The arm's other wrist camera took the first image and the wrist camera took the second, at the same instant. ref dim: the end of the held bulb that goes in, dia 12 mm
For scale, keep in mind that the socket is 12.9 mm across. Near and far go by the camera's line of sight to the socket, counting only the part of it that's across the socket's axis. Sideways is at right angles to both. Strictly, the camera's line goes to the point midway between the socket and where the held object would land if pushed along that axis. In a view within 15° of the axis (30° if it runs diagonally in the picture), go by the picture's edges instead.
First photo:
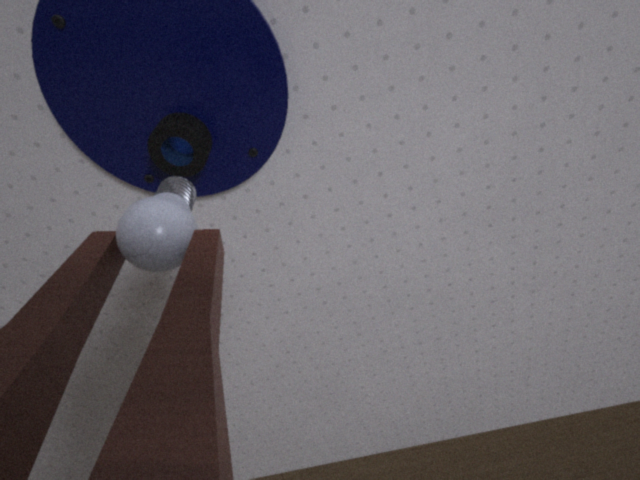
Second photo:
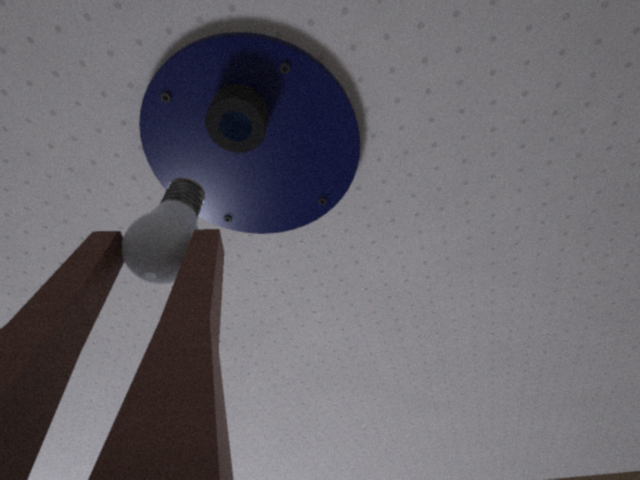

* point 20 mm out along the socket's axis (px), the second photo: (226, 152)
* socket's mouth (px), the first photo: (177, 151)
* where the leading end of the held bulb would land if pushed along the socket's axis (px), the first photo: (200, 143)
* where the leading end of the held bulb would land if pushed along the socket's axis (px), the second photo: (211, 134)
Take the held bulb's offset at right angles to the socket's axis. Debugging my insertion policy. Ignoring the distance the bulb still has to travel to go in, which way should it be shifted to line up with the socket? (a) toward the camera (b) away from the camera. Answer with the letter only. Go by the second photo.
a
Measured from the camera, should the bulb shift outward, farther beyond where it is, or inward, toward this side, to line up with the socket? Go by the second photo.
Inward
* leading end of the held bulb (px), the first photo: (178, 192)
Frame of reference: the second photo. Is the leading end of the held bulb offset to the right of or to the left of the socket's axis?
left
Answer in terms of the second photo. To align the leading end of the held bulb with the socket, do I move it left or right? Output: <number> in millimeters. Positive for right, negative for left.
7.3
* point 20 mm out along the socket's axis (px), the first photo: (164, 174)
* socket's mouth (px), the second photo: (235, 126)
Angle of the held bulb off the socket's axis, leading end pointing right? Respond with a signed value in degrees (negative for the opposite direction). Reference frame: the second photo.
0
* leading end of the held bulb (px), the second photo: (187, 191)
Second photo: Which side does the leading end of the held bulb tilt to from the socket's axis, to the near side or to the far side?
near side
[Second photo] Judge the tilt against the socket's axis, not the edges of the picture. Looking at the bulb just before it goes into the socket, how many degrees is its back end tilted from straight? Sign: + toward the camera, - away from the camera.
-4°
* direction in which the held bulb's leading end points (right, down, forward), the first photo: [-0.10, -0.55, 0.83]
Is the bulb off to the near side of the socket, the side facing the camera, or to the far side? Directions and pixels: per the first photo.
near
